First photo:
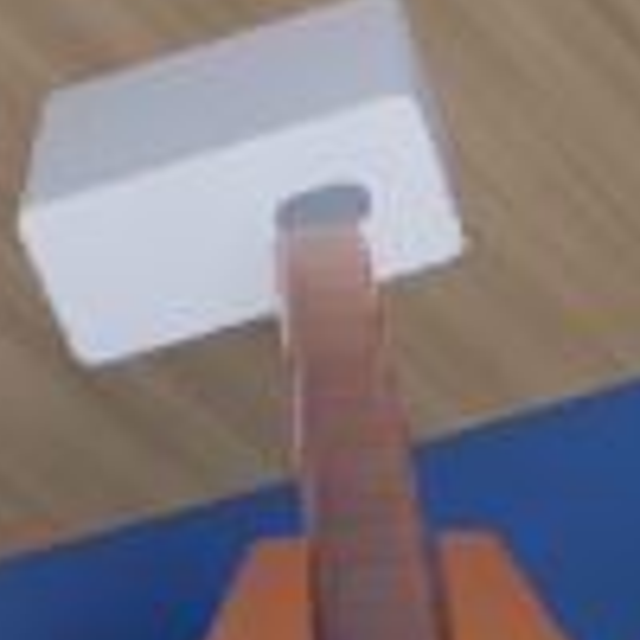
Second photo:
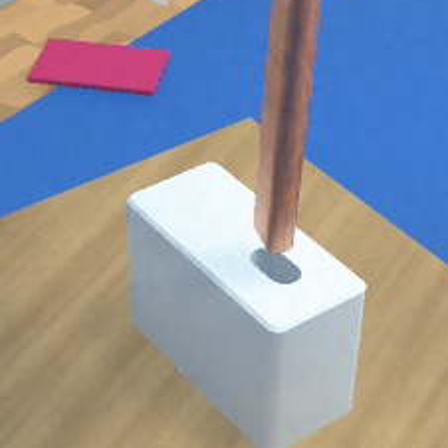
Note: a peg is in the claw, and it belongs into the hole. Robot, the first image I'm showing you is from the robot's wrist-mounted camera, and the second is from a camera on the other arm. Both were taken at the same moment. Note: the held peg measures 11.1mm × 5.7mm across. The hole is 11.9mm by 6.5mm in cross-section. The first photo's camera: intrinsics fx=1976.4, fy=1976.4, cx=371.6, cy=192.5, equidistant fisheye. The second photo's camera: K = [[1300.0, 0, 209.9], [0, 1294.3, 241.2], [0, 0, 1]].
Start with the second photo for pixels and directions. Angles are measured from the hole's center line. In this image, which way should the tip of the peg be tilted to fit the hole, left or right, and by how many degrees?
Right, 1.9 degrees

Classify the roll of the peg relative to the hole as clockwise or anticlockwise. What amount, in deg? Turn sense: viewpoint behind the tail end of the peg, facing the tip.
clockwise, 16.8 deg

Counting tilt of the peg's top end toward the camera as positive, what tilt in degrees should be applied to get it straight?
-2.1°

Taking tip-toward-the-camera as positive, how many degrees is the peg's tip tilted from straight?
-2.1 degrees

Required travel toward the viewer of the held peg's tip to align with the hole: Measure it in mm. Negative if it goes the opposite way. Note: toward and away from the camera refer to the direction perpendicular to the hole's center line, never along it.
+0.2
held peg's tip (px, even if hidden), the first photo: (320, 246)
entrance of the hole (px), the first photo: (322, 211)
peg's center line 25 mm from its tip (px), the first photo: (338, 360)
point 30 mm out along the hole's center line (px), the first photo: (330, 347)
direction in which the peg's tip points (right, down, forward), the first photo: [-0.10, -0.45, 0.89]
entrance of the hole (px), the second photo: (275, 265)
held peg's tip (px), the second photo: (272, 235)
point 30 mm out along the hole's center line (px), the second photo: (283, 135)
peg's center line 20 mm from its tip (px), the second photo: (281, 150)
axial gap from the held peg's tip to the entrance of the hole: 7.1 mm
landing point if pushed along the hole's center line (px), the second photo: (271, 264)
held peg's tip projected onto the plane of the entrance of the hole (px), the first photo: (318, 217)

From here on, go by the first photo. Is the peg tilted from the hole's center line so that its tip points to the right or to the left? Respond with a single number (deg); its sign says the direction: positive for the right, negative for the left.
-2.7

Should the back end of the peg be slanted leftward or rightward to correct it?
It should be slanted leftward.
